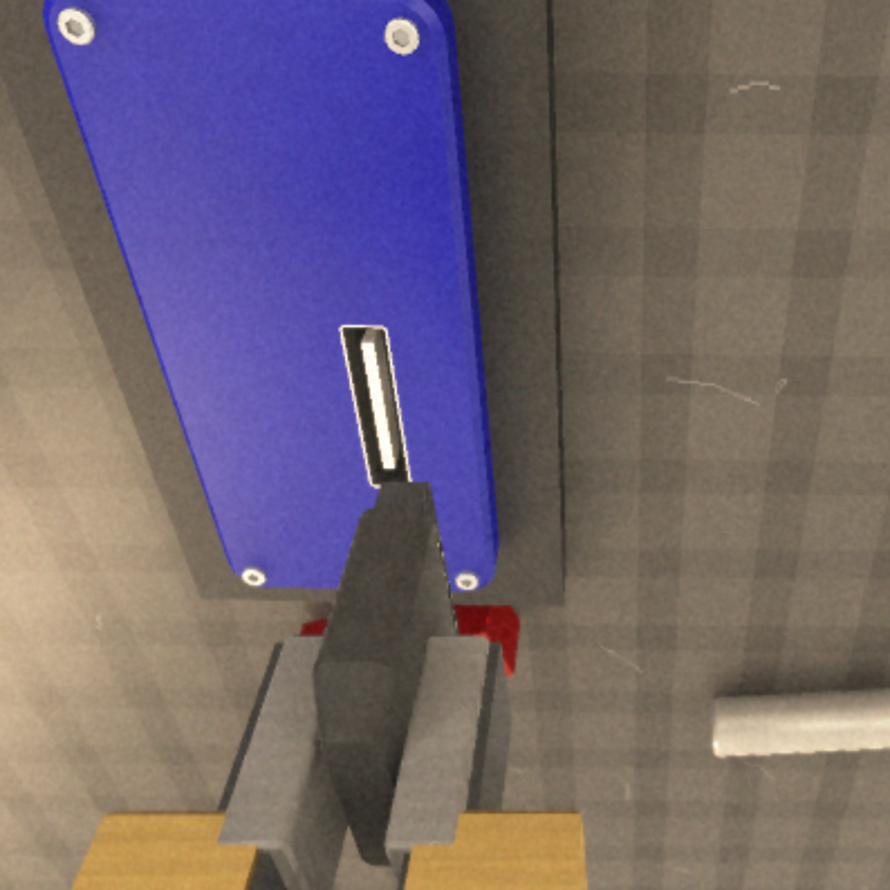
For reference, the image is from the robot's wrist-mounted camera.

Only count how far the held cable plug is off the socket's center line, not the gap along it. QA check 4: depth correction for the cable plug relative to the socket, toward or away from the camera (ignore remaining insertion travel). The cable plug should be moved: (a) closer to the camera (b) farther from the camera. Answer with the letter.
b

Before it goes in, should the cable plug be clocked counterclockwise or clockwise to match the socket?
clockwise

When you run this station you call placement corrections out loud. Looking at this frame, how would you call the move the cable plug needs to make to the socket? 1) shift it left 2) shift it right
1
